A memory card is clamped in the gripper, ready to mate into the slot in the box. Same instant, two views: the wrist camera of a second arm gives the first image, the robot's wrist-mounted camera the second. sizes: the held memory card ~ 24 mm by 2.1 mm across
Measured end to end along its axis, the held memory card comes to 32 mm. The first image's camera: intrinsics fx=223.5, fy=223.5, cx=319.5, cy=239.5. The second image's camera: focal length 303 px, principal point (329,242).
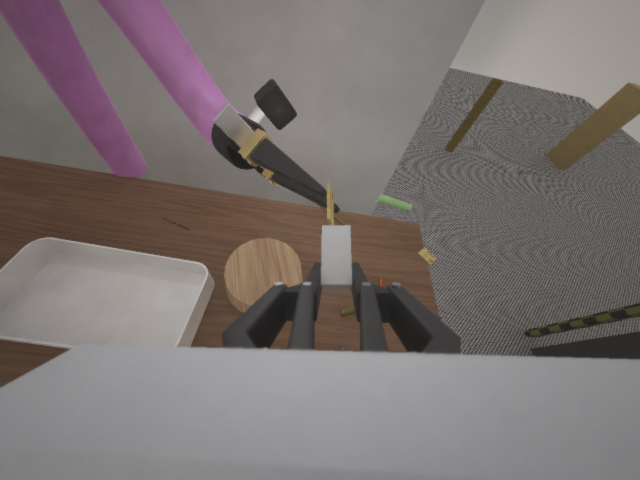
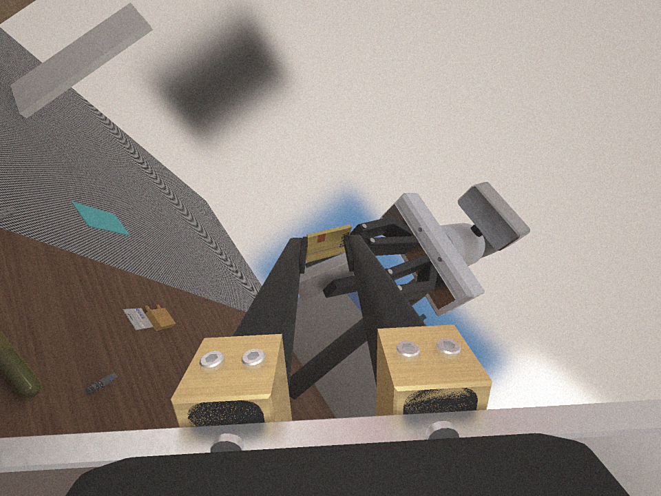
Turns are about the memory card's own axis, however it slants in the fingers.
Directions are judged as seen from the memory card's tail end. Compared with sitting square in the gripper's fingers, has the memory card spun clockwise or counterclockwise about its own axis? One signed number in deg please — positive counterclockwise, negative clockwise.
15
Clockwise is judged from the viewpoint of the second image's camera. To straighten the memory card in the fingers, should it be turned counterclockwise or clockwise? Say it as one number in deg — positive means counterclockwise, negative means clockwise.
-15
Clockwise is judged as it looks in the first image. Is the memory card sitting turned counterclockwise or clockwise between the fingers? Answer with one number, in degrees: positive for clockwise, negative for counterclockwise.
15
